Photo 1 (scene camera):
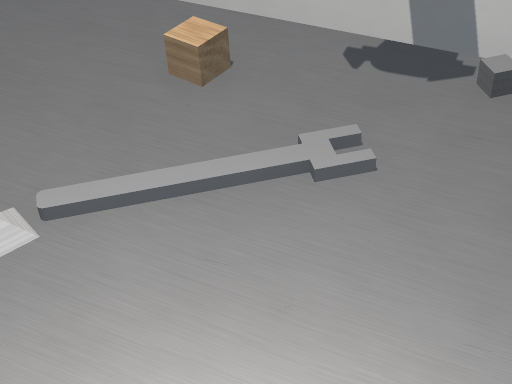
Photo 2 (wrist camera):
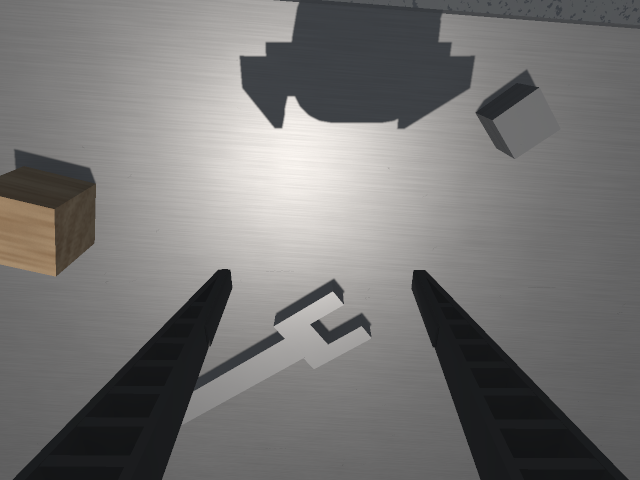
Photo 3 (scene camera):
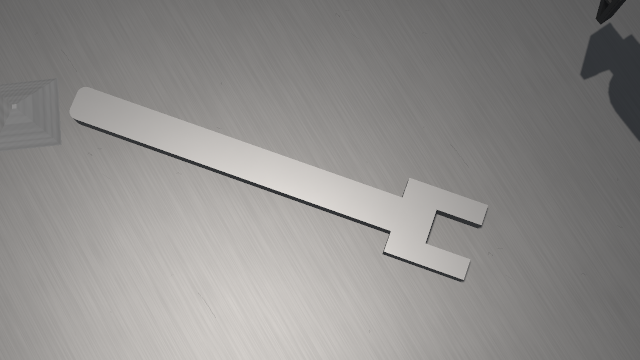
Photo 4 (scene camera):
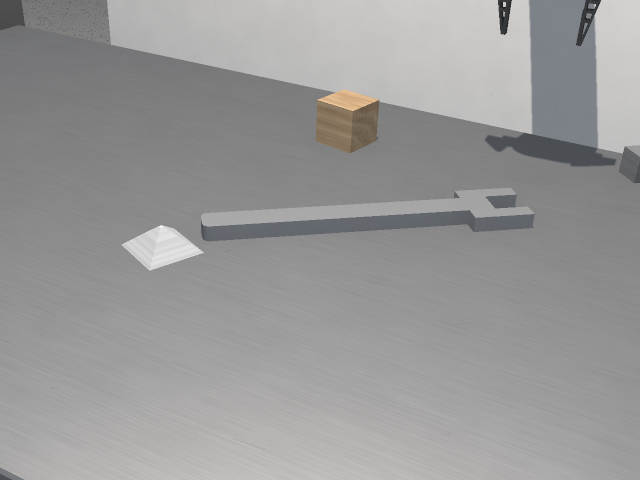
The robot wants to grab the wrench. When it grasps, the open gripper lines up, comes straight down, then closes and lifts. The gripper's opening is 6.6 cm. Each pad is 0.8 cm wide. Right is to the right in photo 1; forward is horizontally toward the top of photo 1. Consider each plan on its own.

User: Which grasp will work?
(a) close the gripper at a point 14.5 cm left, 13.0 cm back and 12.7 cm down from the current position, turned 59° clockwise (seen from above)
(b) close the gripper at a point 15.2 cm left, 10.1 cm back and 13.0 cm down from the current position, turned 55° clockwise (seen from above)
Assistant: (a)

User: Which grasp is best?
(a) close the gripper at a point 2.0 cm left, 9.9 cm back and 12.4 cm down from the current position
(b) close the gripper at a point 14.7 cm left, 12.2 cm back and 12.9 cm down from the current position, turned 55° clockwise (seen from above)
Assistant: (b)
